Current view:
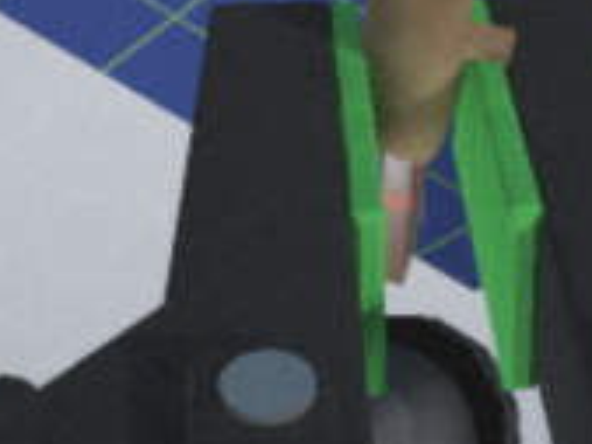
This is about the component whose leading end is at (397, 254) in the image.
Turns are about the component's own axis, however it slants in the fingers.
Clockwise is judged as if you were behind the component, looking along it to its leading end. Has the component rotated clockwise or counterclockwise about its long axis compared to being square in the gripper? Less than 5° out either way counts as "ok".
Clockwise
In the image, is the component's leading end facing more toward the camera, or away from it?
Away
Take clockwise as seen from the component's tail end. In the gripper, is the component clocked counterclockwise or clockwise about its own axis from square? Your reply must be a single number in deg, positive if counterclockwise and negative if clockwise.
-19
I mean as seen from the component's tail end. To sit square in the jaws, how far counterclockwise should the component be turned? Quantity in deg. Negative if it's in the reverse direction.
19
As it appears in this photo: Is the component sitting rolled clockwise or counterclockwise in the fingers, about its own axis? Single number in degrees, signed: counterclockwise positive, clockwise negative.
-19
